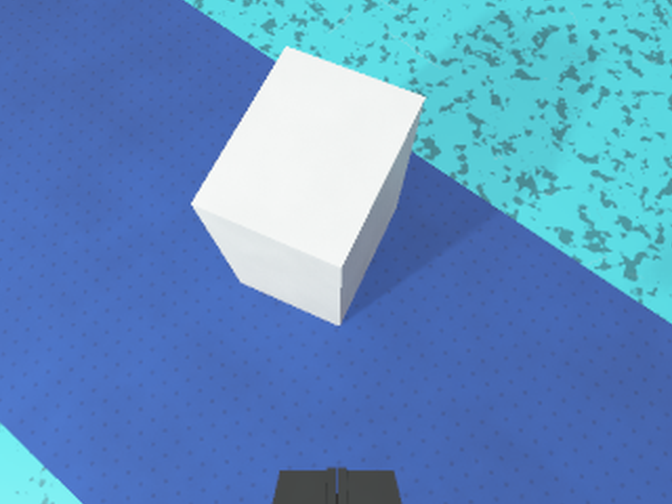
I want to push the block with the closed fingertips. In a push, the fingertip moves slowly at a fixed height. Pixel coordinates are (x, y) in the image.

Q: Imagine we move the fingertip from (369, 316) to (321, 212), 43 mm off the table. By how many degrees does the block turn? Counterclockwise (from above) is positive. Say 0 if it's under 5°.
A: -15
